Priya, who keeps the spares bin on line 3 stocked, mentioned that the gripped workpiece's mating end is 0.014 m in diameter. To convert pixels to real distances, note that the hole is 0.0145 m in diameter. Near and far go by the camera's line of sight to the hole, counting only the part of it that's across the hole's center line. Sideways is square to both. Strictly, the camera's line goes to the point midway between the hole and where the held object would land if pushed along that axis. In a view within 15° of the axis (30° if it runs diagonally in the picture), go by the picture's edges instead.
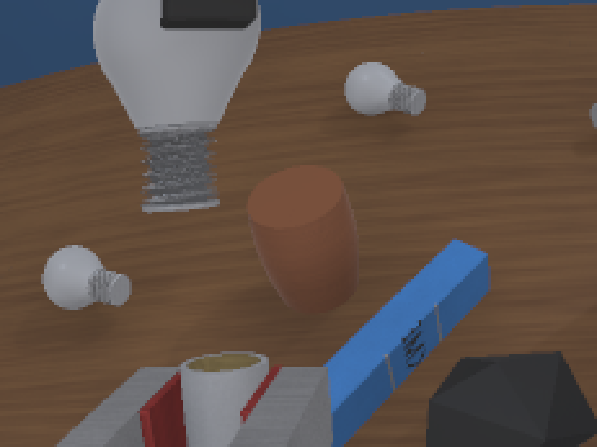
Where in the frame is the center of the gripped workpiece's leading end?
(180, 208)

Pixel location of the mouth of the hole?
(223, 362)

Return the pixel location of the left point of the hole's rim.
(186, 365)

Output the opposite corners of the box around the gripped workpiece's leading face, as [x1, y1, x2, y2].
[141, 204, 219, 212]

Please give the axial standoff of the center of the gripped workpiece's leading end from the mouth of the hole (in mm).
29.7

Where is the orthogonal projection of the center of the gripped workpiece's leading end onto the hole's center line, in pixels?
(215, 204)

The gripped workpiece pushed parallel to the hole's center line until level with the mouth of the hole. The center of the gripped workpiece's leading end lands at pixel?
(191, 379)

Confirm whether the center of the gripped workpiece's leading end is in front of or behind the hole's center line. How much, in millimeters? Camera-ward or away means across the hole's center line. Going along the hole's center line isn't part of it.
Can't tell exactly from this view: somewhere between 18.0 mm in front and 8.0 mm in front. I'd look again from closer, or from another side.

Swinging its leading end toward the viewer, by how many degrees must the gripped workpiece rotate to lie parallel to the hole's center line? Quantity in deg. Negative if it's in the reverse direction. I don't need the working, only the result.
2.7
